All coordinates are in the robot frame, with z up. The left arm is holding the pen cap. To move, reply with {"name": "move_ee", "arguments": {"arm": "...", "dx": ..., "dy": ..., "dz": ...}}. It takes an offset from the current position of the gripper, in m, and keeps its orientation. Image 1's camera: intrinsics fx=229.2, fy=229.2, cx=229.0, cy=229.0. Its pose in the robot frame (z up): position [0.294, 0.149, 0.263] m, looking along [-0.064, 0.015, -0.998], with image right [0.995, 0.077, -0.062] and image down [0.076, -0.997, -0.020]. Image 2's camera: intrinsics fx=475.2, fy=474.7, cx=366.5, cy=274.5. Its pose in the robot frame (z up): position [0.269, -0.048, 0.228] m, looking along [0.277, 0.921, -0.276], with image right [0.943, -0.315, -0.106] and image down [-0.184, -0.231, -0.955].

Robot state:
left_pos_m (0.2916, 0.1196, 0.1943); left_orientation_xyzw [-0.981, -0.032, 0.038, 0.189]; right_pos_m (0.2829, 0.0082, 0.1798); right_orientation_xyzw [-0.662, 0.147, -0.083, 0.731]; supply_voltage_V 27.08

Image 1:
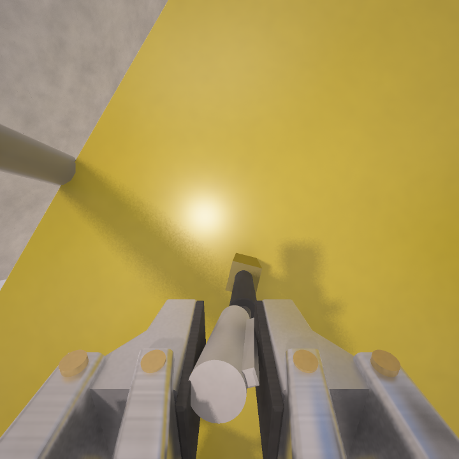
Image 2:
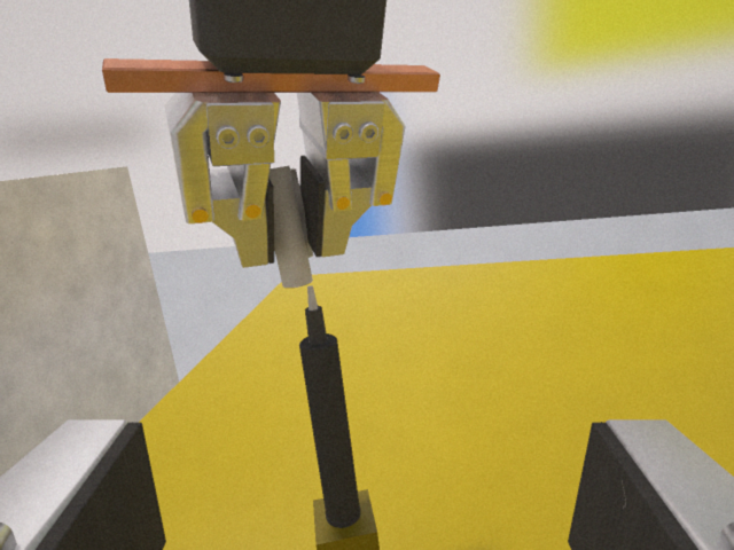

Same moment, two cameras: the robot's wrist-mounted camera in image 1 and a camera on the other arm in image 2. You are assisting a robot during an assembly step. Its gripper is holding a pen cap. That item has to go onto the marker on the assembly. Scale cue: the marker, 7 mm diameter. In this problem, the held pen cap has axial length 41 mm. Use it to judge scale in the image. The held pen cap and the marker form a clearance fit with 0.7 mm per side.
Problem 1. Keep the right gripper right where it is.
{"name": "move_ee", "arguments": {"arm": "right", "dx": 0.0000, "dy": 0.0000, "dz": 0.0000}}
